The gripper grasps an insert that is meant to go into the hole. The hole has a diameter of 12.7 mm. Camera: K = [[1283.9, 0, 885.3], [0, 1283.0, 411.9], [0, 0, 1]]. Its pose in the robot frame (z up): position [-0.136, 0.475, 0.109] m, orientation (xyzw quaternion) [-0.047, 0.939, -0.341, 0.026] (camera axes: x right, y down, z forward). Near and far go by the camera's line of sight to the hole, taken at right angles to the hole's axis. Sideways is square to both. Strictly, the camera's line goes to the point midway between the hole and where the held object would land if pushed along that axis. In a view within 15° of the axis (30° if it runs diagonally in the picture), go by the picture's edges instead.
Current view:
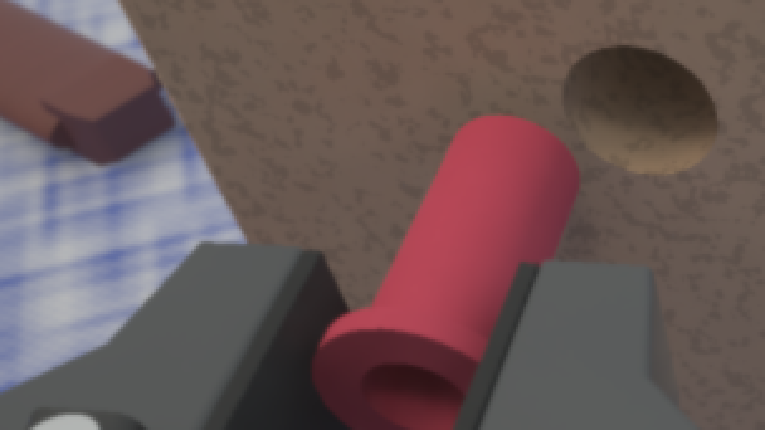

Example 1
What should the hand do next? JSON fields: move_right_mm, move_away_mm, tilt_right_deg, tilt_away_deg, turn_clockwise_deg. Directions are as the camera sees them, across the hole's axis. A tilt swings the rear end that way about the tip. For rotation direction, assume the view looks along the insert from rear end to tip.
{"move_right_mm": 7.4, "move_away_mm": -7.1, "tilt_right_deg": 0, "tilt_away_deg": 0, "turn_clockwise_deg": 0}
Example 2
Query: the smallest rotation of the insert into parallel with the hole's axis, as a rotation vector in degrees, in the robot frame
[0, 0, 0]
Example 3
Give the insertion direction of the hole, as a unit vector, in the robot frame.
[0.01, -1.00, 0.00]
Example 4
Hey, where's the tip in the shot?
[516, 167]
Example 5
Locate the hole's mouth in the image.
[640, 113]
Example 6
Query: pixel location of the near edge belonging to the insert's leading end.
[532, 122]
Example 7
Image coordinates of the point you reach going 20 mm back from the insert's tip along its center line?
[438, 347]
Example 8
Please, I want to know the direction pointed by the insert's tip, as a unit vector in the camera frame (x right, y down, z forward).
[0.09, -0.76, 0.64]
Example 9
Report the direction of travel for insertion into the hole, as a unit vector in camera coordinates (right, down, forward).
[0.09, -0.76, 0.64]
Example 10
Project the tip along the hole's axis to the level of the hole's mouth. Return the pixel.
[530, 136]
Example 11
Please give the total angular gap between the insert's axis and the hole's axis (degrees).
0°
